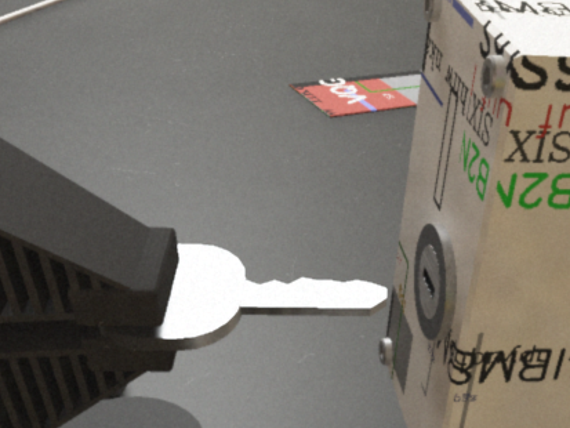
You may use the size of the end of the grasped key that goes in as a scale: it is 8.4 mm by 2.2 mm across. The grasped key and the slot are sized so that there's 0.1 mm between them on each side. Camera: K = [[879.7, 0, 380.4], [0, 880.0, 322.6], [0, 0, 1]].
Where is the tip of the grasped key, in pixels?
(386, 297)

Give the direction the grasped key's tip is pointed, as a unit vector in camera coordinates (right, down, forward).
[1.00, 0.01, 0.02]

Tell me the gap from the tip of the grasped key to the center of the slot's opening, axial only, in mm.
8.9 mm

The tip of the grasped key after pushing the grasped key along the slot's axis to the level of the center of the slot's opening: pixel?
(431, 296)

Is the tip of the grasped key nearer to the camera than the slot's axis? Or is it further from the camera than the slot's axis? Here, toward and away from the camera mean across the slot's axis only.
nearer

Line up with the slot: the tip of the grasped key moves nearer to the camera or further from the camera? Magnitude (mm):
further, 1.6 mm

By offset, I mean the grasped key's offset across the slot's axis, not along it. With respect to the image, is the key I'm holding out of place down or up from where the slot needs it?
down

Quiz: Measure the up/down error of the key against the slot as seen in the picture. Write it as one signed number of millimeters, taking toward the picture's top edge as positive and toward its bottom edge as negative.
-2.8 mm

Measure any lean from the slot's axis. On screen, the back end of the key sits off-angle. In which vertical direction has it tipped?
Up

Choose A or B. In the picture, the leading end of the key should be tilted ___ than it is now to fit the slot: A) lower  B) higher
B

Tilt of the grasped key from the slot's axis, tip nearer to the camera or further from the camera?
nearer

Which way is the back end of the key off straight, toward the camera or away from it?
Away from the camera, by 12°.
